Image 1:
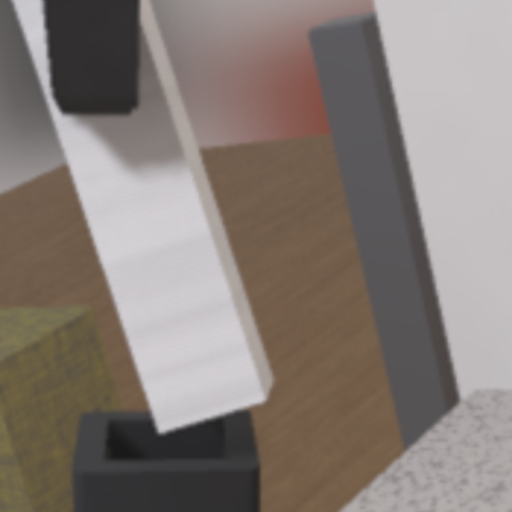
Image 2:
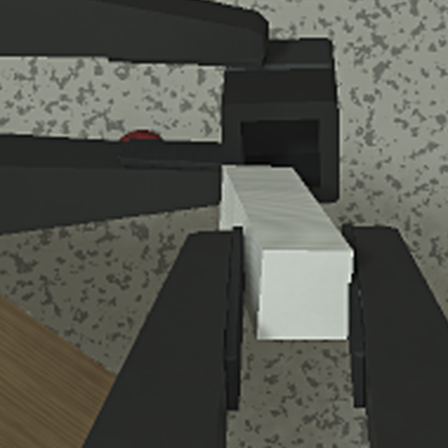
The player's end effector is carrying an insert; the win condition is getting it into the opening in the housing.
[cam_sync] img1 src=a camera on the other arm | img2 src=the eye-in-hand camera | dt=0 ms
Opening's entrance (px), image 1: [165, 438]
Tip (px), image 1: [218, 405]
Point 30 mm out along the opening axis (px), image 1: [159, 119]
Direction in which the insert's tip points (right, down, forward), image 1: [0.31, 0.94, 0.11]
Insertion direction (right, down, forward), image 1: [0.01, 0.96, 0.27]
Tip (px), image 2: [255, 200]
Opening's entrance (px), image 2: [281, 154]
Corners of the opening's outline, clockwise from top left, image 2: [240, 121], [319, 119], [320, 187], [243, 189]
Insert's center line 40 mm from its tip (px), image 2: [301, 287]
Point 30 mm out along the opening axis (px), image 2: [280, 276]
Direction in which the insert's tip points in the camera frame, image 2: [-0.17, -0.11, 0.98]
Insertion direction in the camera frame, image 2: [-0.02, -0.41, 0.91]
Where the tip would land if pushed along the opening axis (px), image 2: [256, 184]
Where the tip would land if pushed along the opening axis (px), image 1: [218, 451]
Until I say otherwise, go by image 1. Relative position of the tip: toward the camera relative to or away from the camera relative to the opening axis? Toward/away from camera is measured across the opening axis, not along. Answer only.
Toward
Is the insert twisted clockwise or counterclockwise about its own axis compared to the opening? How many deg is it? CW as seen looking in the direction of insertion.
Clockwise, 7°
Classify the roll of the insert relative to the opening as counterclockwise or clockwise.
Clockwise
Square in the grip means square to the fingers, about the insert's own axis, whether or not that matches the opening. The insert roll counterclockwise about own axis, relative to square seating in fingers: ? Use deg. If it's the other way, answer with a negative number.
-6
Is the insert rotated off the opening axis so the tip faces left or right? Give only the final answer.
Right
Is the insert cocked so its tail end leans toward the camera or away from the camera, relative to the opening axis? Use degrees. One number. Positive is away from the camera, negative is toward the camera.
+9
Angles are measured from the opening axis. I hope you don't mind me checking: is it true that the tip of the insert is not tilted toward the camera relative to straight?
No
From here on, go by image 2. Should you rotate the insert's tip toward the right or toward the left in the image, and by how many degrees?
Toward the right, 8°
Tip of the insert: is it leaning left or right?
Left.
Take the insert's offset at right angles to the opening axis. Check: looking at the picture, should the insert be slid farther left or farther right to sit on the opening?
Farther right
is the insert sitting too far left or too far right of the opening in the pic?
too far left
